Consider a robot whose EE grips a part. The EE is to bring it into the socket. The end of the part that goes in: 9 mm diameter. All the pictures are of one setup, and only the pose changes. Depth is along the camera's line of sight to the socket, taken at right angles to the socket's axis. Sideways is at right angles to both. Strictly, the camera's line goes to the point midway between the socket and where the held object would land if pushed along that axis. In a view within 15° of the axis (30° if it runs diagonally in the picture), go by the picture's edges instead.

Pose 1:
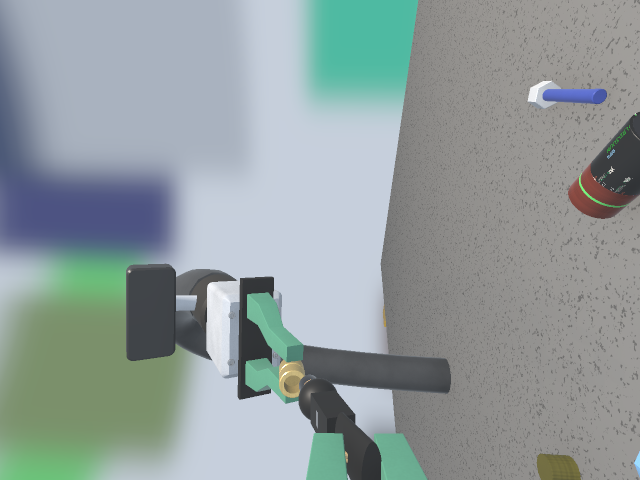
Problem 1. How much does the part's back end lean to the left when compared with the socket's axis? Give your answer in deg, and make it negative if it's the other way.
-10
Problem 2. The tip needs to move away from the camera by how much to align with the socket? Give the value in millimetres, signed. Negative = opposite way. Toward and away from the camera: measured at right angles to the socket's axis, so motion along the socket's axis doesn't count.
10.3
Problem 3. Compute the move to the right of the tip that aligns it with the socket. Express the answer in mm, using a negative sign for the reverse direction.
-7.2
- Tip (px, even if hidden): (308, 384)
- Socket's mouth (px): (293, 384)
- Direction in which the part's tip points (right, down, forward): [-0.28, 0.00, 0.96]

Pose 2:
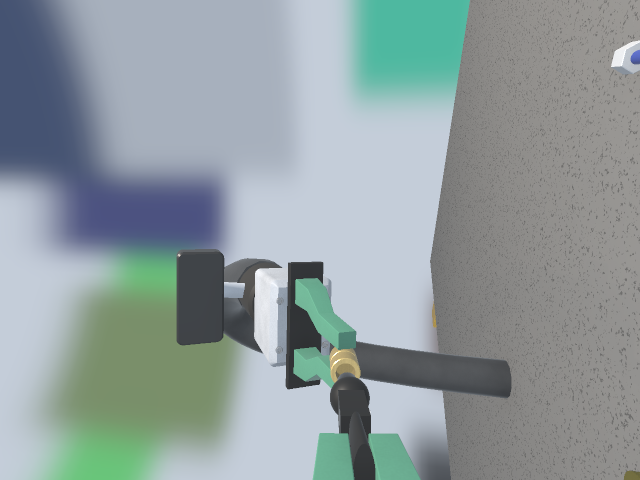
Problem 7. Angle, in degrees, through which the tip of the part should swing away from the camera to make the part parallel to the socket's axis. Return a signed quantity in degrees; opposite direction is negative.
0
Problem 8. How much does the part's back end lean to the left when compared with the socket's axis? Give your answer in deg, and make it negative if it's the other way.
0
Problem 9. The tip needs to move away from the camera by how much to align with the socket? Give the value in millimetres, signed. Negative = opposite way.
0.0
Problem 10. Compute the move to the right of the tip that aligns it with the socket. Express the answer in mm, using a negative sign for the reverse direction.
0.0
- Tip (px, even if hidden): (347, 381)
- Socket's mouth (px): (345, 373)
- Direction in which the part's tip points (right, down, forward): [0.01, -0.01, 1.00]

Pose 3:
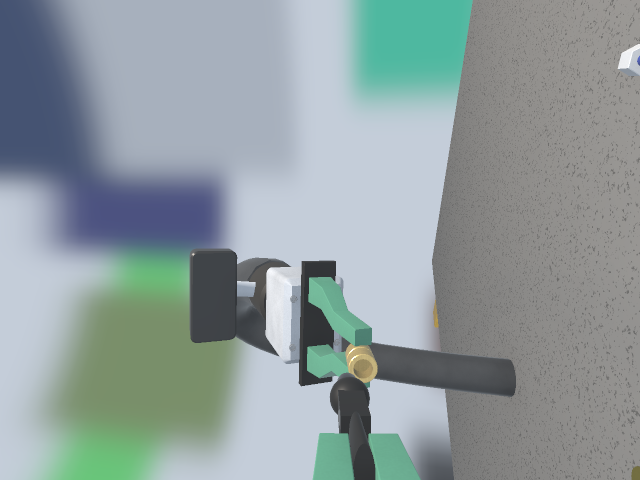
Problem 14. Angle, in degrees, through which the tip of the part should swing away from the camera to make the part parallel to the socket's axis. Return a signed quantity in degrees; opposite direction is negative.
0
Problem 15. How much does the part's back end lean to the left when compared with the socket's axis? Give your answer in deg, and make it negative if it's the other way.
0
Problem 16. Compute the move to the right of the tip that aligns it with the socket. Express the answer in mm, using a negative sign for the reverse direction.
8.8
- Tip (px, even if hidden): (347, 382)
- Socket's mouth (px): (363, 368)
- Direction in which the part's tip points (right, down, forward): [0.01, -0.01, 1.00]

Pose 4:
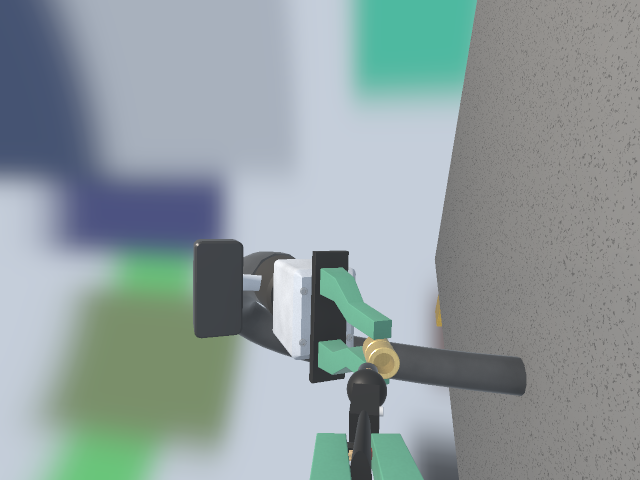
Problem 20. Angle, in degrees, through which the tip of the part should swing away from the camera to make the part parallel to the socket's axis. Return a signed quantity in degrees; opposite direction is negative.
2
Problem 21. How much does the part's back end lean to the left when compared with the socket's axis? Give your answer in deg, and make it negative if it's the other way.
10
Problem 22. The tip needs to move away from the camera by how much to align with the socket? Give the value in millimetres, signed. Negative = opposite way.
-0.2
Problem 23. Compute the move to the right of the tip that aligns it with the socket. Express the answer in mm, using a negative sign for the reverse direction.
8.0
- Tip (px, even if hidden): (368, 371)
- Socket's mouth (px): (384, 363)
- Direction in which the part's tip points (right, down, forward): [0.16, -0.10, 0.98]

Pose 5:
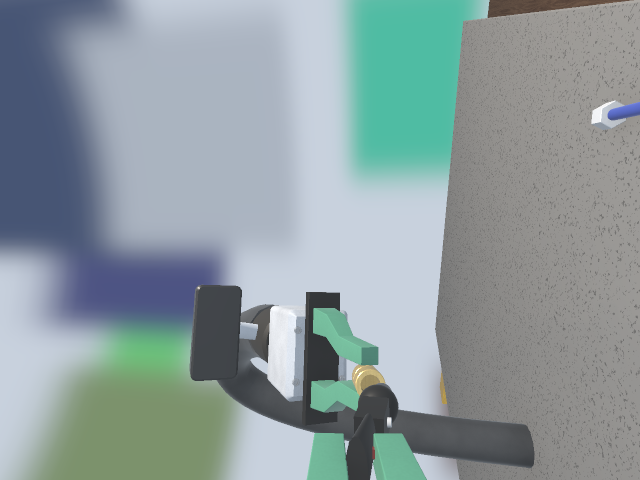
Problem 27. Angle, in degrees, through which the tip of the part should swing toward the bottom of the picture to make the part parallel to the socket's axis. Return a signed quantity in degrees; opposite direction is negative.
7
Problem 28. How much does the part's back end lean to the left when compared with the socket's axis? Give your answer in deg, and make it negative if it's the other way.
15
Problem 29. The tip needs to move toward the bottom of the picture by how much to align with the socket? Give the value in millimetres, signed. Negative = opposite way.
-1.0
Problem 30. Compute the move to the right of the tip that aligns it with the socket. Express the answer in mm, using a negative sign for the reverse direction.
-3.5
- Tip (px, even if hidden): (382, 392)
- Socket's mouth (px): (370, 385)
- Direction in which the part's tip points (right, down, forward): [0.27, 0.07, 0.96]

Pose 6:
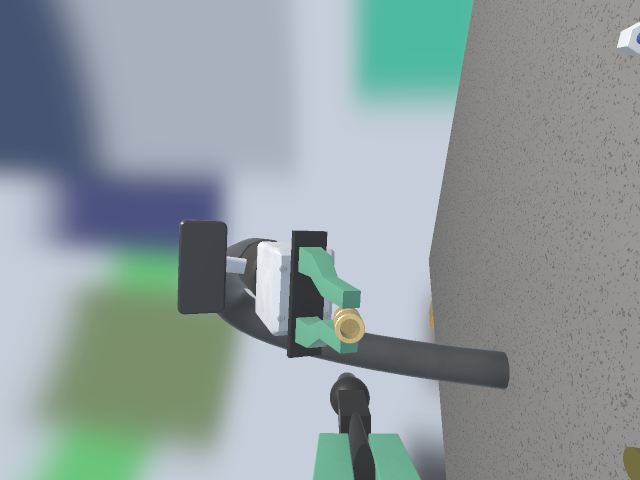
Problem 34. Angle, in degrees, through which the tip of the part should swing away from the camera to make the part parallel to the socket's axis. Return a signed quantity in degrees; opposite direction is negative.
0
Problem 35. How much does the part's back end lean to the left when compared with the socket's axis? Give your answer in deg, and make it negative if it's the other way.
0
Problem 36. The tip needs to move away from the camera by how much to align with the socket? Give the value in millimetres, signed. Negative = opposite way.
-20.2
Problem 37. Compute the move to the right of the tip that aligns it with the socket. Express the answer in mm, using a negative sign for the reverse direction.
7.0
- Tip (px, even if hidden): (347, 381)
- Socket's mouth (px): (350, 328)
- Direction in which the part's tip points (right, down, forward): [0.01, -0.01, 1.00]

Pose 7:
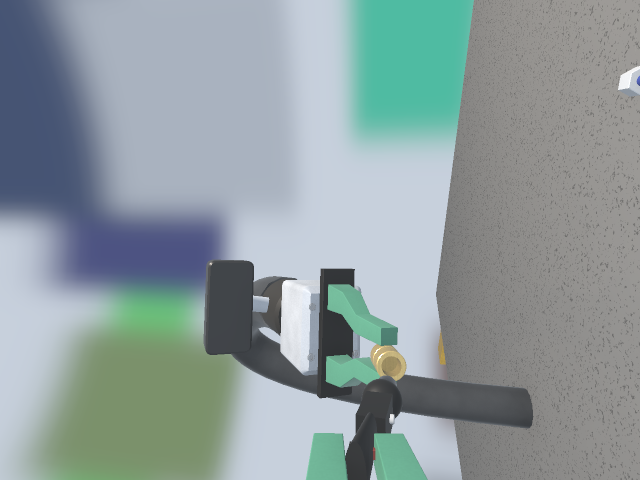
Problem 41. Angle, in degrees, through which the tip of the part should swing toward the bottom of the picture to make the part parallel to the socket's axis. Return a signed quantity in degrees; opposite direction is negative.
5
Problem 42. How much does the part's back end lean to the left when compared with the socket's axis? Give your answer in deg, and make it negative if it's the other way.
17
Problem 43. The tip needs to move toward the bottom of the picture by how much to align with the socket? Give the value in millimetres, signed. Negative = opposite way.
-5.1
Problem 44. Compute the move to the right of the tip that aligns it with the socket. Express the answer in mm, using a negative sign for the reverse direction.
4.4
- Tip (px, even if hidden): (386, 385)
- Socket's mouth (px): (391, 366)
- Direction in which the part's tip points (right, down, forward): [0.30, 0.00, 0.95]

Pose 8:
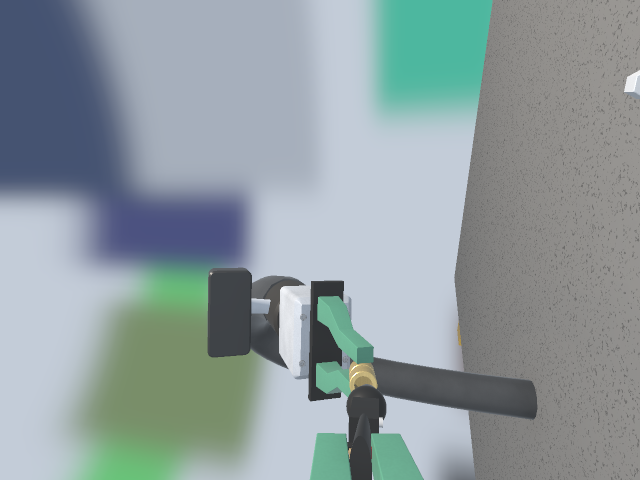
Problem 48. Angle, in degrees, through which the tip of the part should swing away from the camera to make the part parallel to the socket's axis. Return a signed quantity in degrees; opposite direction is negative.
-4
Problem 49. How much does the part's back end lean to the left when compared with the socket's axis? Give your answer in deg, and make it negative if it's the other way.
5
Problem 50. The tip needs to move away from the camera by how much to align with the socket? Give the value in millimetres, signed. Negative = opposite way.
5.4
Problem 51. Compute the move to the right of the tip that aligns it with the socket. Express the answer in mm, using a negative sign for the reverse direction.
-1.3
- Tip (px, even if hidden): (367, 394)
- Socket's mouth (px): (363, 385)
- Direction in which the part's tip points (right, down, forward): [0.16, 0.09, 0.98]
